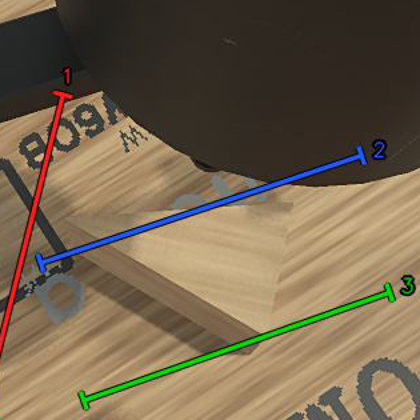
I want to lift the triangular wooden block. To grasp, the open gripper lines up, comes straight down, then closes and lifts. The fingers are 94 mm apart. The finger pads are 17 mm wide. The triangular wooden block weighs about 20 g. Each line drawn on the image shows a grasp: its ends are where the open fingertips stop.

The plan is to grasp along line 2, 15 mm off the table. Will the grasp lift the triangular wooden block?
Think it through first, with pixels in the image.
Open fingertips: (40, 263) and (361, 155)
Way in: clear.
The fingers overlap it by 18 mm from their tips.
Width at the pads: 24 mm
Once gripped, the pads press on it about 20° from head-on.
Weight: about 20 g
Center of mass: (203, 266), 18 mm horizontally from the middle of where it's gripped
The pads can hold that.
Answer: Yes.
